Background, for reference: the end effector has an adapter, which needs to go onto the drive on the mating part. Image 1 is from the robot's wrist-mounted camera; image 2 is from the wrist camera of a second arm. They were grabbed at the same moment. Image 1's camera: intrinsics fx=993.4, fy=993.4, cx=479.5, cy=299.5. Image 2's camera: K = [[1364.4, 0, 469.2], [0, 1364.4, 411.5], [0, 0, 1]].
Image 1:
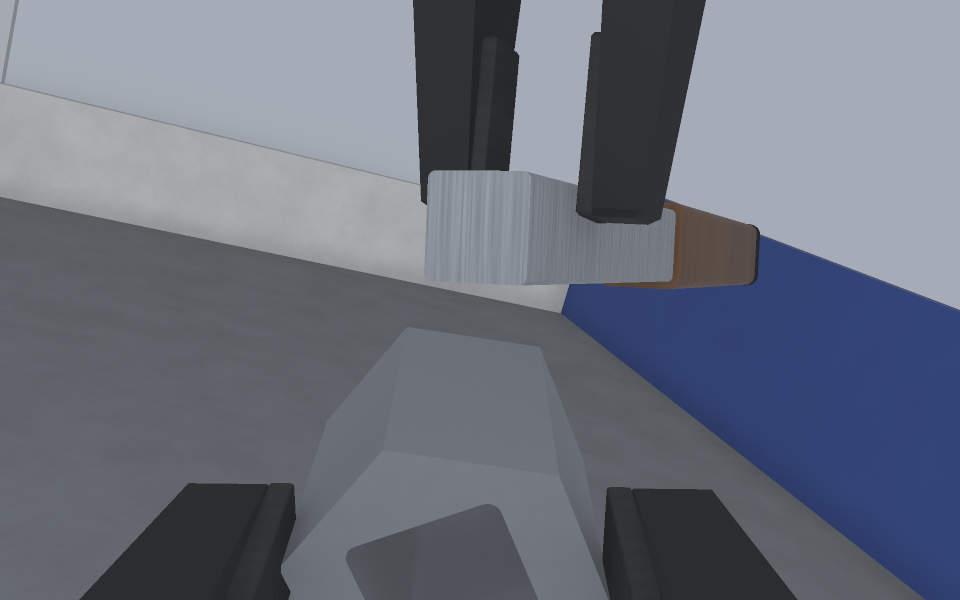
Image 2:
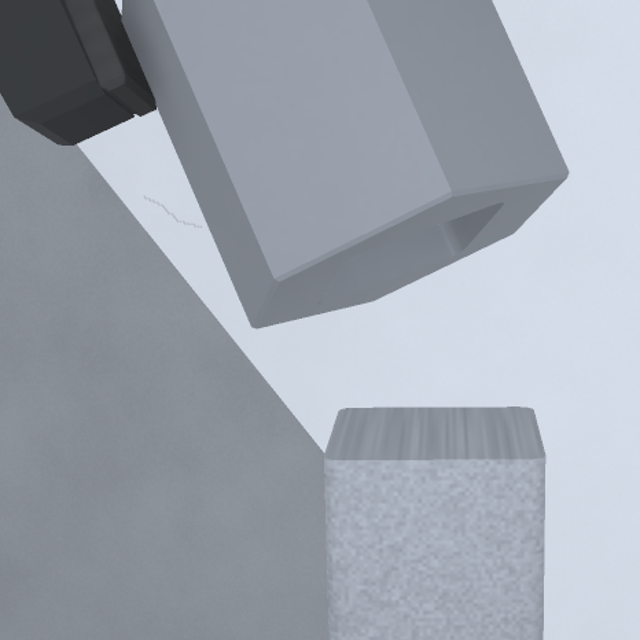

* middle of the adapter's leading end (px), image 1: [455, 438]
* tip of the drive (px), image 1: [476, 227]
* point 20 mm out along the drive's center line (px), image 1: [390, 217]
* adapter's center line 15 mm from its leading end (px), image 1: [452, 514]
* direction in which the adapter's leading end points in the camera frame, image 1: [0.00, -0.33, 0.94]
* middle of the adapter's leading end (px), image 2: [407, 255]
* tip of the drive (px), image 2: [435, 431]
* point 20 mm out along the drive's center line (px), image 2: [433, 95]
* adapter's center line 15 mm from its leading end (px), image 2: [329, 78]
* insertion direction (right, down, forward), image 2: [0.00, 0.97, 0.24]
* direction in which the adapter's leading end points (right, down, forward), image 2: [0.40, 0.91, -0.07]
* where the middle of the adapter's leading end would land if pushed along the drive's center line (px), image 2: [409, 358]
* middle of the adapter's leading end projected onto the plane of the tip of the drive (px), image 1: [485, 428]

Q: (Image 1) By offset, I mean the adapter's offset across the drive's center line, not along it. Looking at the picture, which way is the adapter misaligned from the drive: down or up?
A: Down

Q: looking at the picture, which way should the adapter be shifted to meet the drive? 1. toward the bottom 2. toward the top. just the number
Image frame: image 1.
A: 2

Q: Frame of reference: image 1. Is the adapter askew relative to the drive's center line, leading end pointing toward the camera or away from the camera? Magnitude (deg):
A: 21 degrees away

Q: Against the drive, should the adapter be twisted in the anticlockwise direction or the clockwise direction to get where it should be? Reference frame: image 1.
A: clockwise

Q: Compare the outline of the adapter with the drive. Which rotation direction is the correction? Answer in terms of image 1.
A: Clockwise

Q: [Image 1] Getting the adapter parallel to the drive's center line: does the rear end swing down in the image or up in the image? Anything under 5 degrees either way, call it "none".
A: up

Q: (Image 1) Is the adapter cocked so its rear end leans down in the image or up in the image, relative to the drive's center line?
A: down

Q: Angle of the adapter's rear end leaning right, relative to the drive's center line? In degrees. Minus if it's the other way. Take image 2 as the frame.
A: -23

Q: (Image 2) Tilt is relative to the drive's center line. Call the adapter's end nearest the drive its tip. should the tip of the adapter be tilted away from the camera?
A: yes

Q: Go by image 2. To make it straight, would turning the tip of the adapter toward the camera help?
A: No
